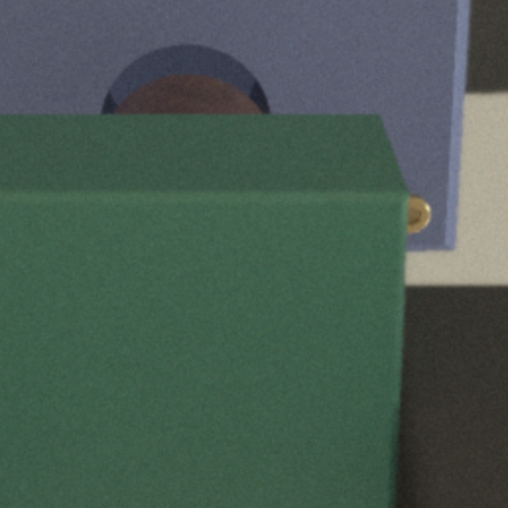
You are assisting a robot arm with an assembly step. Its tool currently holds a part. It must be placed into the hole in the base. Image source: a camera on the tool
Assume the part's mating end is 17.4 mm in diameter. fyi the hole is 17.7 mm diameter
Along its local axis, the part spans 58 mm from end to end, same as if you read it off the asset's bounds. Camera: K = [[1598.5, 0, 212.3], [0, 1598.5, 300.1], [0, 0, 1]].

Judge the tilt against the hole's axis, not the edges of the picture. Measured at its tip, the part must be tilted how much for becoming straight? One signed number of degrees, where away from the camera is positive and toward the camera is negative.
-6°
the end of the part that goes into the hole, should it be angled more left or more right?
left
